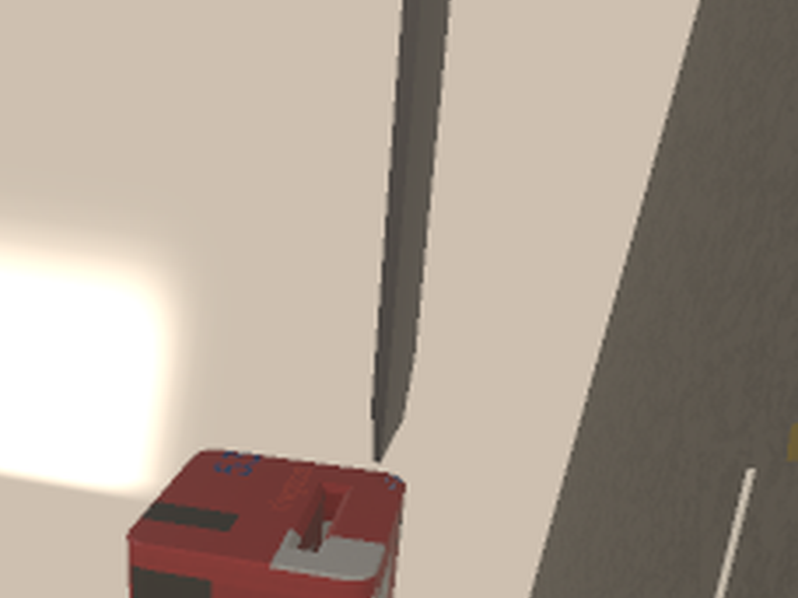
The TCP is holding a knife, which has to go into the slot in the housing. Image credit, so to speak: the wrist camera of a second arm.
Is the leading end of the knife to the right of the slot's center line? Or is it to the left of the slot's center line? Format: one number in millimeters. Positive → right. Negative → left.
7.3
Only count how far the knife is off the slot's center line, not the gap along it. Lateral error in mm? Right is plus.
7.3 mm
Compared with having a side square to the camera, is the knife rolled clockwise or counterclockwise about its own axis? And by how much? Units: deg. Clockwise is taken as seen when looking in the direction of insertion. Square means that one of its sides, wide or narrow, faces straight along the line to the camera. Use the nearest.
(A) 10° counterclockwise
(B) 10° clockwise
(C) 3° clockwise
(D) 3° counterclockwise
B
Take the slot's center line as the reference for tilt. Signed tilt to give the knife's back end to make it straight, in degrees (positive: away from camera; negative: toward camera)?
+4°
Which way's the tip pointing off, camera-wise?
Away from the camera.
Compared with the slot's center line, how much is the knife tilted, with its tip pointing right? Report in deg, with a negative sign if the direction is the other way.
1
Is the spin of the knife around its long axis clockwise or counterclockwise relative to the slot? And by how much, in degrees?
Clockwise, 4°
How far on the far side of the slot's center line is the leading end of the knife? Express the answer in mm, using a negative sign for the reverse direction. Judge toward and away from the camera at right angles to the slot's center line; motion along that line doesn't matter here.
5.7
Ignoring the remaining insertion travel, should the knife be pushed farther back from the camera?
No.
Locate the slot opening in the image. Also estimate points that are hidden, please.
[321, 514]
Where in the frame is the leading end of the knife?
[389, 439]
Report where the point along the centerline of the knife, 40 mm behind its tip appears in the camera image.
[420, 85]
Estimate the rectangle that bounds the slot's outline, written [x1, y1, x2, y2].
[295, 485, 345, 548]
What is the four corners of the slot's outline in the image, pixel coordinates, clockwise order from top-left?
[325, 485], [345, 487], [317, 548], [295, 545]
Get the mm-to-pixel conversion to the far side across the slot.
3.7
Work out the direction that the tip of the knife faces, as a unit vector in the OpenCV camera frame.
[-0.01, 0.86, 0.50]
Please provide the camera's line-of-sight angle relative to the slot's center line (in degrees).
64°
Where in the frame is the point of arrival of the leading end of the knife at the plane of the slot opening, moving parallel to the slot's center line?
[383, 499]
